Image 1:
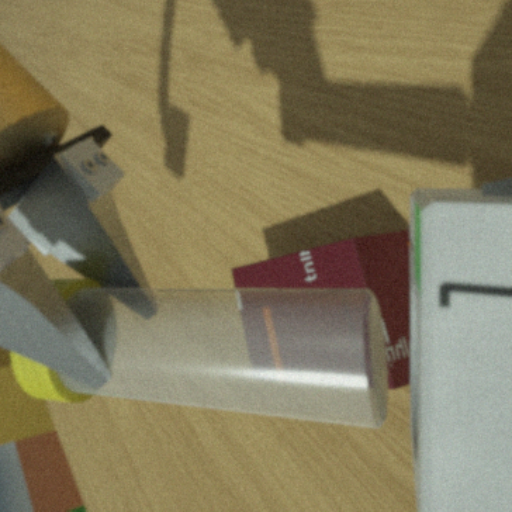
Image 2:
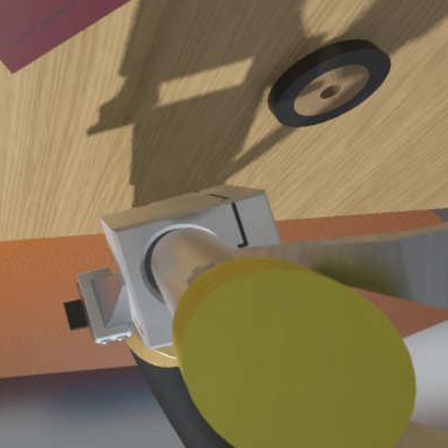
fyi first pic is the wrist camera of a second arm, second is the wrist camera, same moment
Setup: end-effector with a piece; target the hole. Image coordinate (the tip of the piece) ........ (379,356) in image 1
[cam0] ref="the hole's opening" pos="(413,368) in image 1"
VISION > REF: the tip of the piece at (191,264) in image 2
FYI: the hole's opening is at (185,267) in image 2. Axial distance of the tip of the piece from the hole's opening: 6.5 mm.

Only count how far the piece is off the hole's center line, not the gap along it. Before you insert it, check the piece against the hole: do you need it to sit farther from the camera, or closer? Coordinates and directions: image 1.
Closer
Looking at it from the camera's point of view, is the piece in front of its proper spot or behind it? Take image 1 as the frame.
behind
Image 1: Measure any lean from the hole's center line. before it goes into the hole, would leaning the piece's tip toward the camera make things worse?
yes
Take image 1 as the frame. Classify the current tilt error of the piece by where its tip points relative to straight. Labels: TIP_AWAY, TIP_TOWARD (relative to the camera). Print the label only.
TIP_TOWARD
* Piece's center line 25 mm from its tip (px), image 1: (265,349)
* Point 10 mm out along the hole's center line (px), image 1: (361,360)
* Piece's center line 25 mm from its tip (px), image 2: (205,280)
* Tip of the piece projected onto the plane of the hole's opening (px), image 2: (185,260)
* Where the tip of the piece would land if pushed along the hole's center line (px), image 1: (413,361)
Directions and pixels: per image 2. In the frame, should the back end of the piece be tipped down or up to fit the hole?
down
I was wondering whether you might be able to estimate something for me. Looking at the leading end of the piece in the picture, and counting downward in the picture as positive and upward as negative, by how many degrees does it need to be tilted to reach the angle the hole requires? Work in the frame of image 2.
-2°
